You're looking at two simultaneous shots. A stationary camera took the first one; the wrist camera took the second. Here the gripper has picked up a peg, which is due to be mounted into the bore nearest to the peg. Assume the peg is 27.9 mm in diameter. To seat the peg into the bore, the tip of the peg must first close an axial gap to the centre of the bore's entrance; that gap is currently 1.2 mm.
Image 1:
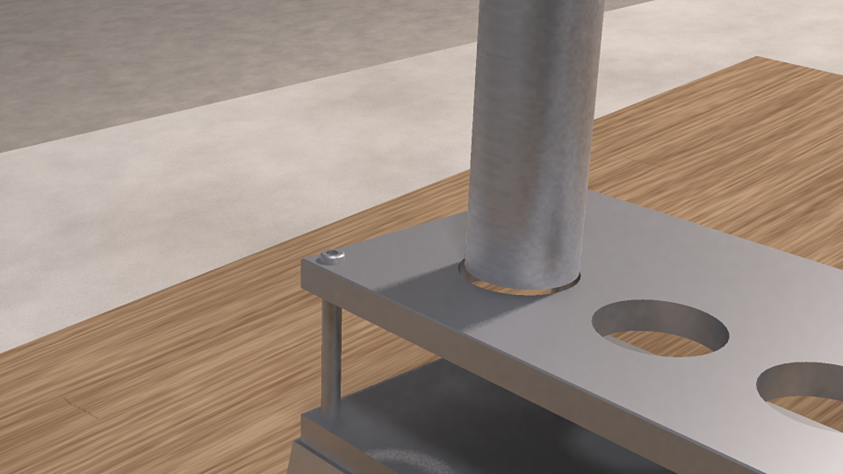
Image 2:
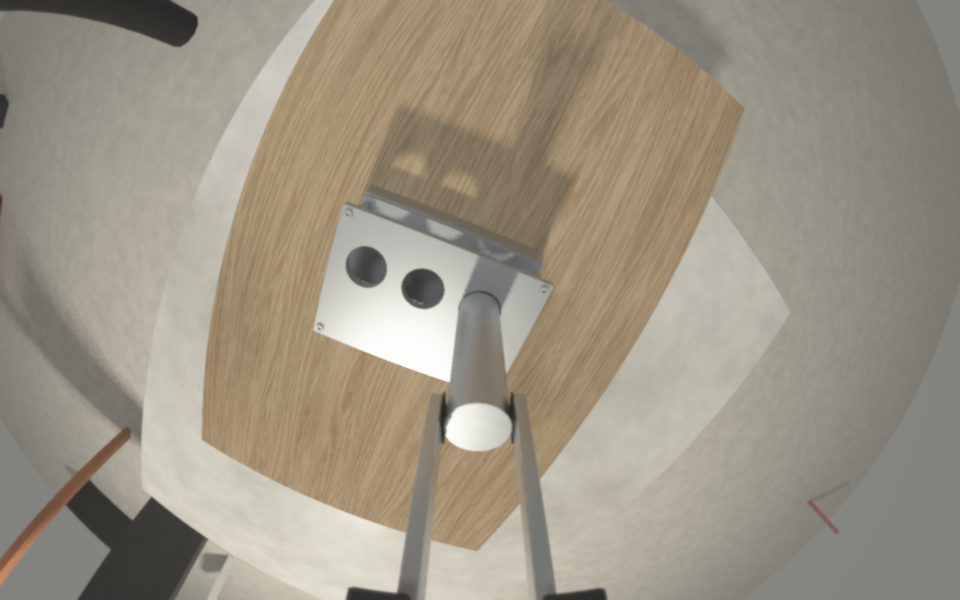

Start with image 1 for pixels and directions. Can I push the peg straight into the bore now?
Yes. It's lined up and straight, so slide it straight in.
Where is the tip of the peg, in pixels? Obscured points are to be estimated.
(521, 267)
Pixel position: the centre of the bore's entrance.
(519, 270)
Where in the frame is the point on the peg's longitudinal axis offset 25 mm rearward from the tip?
(529, 168)
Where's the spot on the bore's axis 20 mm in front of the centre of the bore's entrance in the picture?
(524, 192)
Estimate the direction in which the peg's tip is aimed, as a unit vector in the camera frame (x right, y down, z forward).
[-0.04, 0.94, 0.35]
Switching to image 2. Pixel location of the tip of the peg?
(478, 311)
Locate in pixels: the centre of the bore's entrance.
(479, 310)
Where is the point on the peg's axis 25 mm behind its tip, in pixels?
(478, 328)
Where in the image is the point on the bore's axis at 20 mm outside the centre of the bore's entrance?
(479, 324)
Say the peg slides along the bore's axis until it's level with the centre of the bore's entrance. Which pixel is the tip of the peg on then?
(478, 310)
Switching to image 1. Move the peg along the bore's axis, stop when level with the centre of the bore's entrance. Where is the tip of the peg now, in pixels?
(521, 271)
